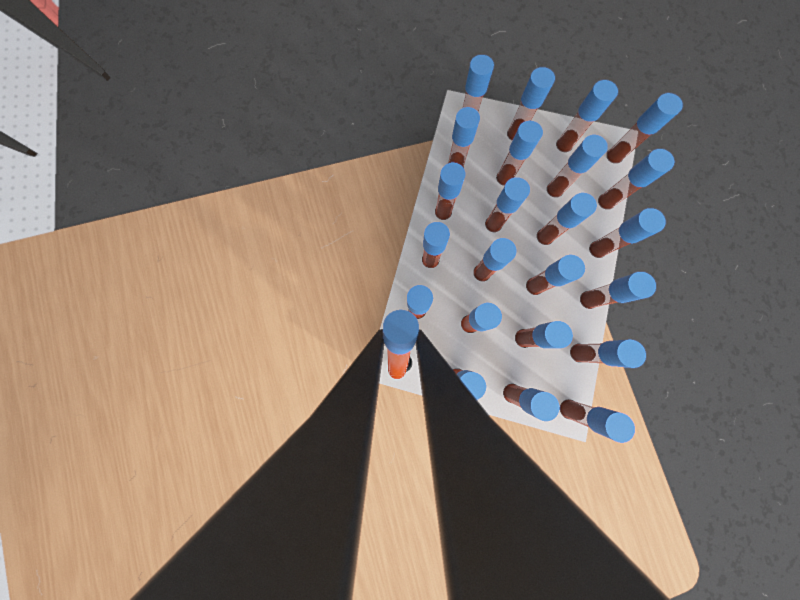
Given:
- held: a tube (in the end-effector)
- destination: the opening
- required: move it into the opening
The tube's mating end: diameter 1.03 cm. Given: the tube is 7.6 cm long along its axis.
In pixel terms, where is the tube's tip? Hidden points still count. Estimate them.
(397, 370)

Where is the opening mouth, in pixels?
(403, 362)

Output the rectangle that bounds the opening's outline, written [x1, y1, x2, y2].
[393, 353, 412, 372]

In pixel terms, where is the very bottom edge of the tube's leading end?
(397, 378)

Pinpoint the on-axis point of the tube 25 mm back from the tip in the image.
(398, 360)

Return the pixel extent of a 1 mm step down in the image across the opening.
1.7

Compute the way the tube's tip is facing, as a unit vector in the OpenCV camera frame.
[-0.03, 0.40, 0.91]

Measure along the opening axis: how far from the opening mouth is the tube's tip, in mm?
Can't tell exactly from nearly end-on: roughly 0 to 17 mm. A side view would help.

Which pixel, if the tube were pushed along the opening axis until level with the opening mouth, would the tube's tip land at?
(397, 369)

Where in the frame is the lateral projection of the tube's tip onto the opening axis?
(403, 363)

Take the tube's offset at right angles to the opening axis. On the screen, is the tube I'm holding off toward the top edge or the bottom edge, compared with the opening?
bottom

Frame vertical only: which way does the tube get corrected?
Toward the top

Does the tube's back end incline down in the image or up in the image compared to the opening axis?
Up

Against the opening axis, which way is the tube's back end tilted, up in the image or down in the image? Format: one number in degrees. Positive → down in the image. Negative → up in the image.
-14

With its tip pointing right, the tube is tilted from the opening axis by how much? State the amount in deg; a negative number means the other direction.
-3
